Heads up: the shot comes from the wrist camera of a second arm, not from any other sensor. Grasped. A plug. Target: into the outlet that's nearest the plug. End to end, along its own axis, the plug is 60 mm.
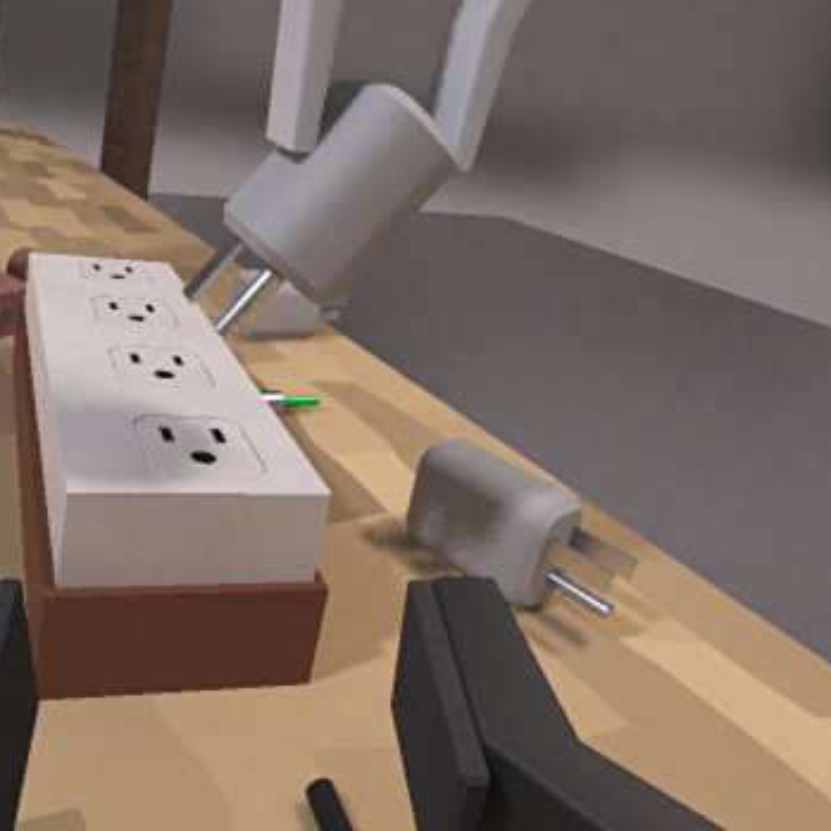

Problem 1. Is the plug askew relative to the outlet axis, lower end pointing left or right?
Left
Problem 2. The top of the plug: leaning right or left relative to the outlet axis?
Right
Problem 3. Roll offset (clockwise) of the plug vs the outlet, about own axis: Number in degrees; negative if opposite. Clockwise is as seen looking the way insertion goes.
0
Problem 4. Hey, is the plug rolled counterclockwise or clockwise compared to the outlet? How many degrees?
0 deg
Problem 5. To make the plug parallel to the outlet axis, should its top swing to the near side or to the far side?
Near side
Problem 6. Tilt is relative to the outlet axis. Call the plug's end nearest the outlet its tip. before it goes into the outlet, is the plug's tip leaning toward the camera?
yes
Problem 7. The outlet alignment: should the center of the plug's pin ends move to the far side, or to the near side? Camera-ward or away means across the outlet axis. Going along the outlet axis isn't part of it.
Far side
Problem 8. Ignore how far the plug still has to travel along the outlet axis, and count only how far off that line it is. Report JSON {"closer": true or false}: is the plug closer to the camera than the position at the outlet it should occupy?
{"closer": true}
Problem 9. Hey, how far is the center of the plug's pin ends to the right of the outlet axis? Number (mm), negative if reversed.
-0.9
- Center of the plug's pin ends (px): x=212, y=323
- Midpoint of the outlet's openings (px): x=197, y=445
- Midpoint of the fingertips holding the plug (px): x=367, y=154
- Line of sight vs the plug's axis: 84 deg
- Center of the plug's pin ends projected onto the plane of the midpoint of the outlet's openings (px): x=191, y=457
